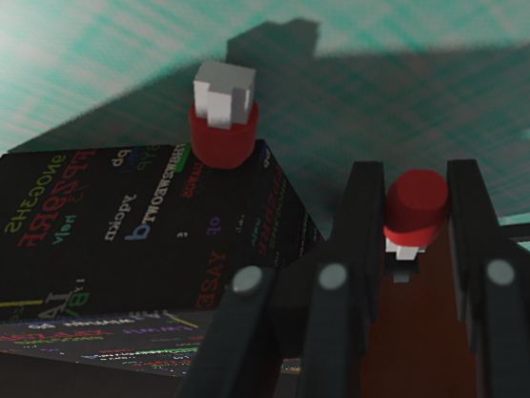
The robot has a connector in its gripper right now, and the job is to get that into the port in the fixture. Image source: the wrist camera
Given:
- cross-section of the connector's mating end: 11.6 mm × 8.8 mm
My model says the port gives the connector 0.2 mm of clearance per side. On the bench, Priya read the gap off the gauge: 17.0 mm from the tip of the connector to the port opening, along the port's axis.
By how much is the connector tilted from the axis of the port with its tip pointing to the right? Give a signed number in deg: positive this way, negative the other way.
-5.5
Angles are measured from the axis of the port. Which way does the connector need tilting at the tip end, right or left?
Right
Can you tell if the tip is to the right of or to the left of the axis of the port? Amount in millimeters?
1 mm right
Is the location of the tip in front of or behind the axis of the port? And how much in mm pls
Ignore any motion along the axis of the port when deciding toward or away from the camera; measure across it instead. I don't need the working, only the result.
2 mm behind
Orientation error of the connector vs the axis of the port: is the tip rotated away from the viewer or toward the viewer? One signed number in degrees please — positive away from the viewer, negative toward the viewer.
0.4
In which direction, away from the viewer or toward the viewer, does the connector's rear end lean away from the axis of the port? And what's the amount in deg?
0.4 deg toward
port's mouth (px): [401, 263]
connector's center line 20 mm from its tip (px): [413, 216]
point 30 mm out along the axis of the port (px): [402, 231]
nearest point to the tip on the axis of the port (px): [401, 247]
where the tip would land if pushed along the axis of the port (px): [404, 257]
